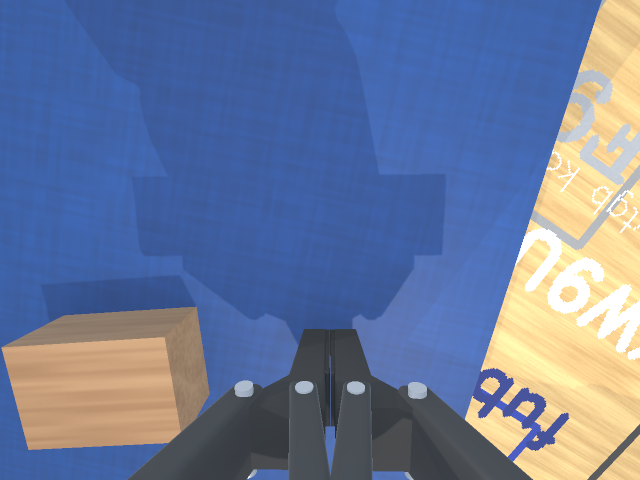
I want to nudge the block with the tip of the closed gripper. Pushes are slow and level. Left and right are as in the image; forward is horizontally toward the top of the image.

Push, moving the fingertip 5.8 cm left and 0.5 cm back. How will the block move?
It slides along with almost no turn.
